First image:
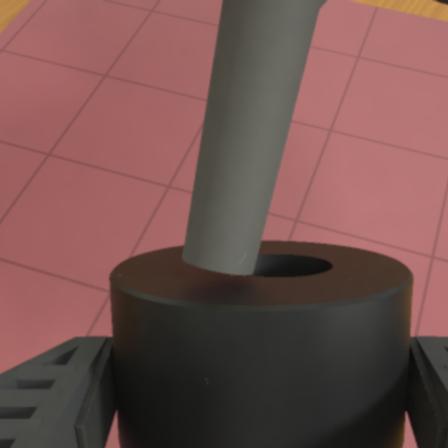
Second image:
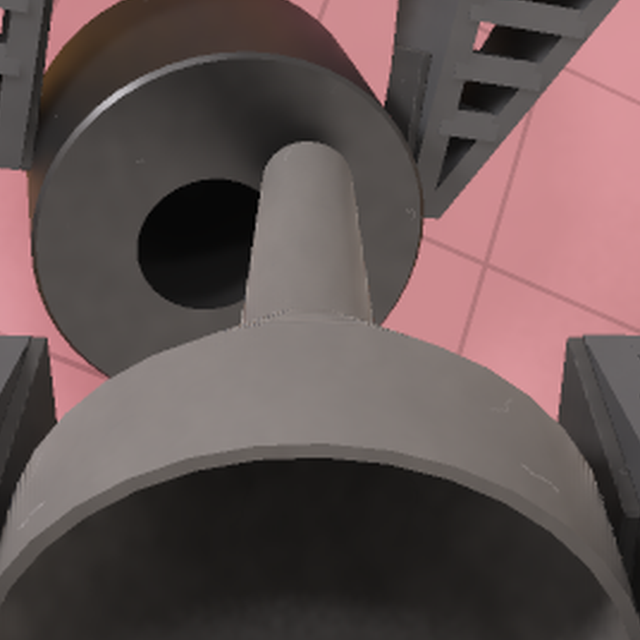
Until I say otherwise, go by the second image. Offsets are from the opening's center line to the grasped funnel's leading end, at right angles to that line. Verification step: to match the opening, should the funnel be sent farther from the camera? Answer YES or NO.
YES

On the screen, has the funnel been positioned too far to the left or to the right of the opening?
It has been positioned too far to the right.

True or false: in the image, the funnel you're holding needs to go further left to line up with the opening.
True

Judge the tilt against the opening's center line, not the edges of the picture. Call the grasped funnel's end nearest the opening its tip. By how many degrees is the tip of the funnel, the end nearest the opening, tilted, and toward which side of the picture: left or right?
12° to the right

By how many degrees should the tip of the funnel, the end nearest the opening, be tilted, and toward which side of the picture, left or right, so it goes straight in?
12° to the left
